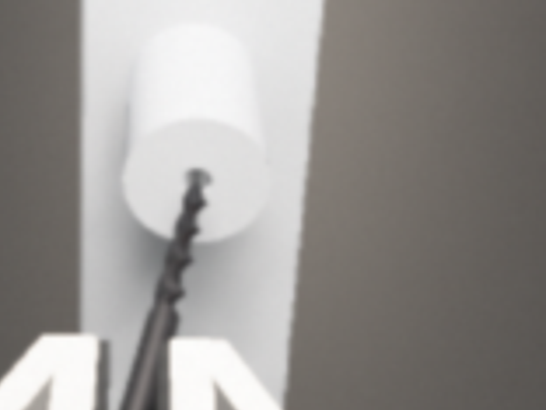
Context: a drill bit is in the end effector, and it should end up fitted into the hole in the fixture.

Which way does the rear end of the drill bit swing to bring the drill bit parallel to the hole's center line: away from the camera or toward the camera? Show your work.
Leading end at (197, 192)
30 mm back along its center line: (165, 312)
If it were straight, that would be at (206, 369)
The difference has a component of 52.7 px toward the camera
At about 8.47 px/mm, that's 52.7 / 8.47 = 6.2 mm
Its rear end leans asin(6.2 / 30) = 12° that way, so its leading end points away from the camera
=> away

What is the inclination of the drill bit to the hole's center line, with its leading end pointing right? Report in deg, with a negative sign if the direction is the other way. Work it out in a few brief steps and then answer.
Leading end at (197, 192)
30 mm back along its center line: (165, 312)
If it were straight, that would be at (206, 369)
The difference has a component of 37.9 px left
At about 10.74 px/mm, that's 37.9 / 10.74 = 3.5 mm
Its rear end leans asin(3.5 / 30) = 7° that way, so its leading end points right
=> 7
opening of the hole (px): (196, 181)
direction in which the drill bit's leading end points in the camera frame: [0.15, -0.26, 0.95]
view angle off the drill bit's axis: 22 degrees
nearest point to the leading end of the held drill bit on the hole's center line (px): (197, 192)
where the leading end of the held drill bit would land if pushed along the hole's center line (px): (197, 181)
